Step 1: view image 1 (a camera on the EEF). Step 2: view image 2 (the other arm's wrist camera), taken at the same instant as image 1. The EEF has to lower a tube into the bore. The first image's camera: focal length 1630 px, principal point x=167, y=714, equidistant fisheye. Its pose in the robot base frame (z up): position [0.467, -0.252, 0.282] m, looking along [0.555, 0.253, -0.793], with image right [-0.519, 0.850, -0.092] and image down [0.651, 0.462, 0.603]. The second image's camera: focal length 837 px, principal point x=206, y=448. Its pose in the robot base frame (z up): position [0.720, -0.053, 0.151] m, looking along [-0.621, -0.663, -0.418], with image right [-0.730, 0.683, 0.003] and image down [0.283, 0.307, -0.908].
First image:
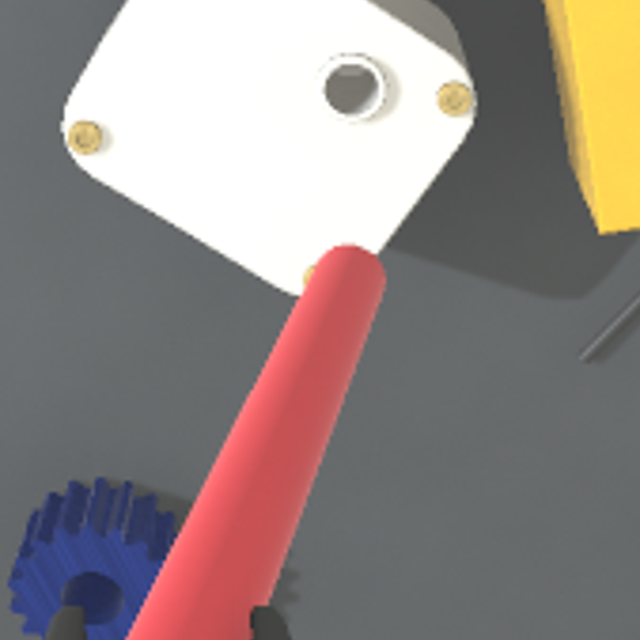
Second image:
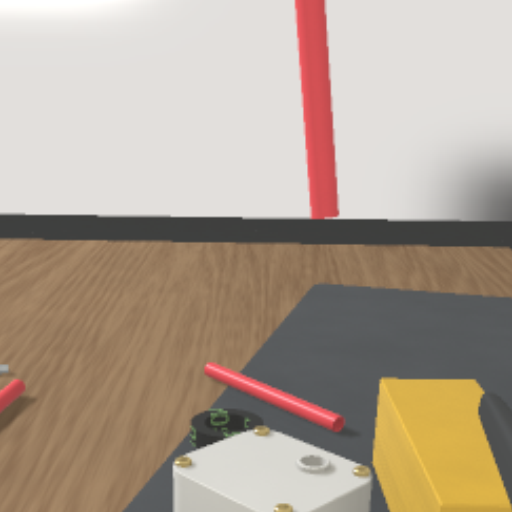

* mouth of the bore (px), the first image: x=351, y=89
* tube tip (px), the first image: x=349, y=278
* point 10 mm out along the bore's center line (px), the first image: x=352, y=106
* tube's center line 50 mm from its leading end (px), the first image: x=270, y=458
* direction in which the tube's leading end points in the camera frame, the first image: [0.23, -0.54, 0.81]
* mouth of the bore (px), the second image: x=313, y=461
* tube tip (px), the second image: x=325, y=217
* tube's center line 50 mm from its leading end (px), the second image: x=311, y=29
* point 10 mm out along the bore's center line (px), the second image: x=315, y=433
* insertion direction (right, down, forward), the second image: [0.00, 0.91, 0.42]
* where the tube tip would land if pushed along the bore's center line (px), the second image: x=310, y=461
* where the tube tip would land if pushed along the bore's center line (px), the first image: x=345, y=93
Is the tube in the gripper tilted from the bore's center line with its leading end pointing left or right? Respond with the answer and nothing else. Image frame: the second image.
right
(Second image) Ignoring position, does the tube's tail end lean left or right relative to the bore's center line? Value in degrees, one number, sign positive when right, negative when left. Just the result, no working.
-8
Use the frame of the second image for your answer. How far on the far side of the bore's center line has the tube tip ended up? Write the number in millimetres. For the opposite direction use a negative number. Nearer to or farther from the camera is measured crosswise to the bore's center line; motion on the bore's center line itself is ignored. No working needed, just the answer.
-0.6
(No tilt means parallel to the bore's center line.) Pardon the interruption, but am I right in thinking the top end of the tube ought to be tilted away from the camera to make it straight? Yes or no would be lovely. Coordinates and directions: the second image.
No
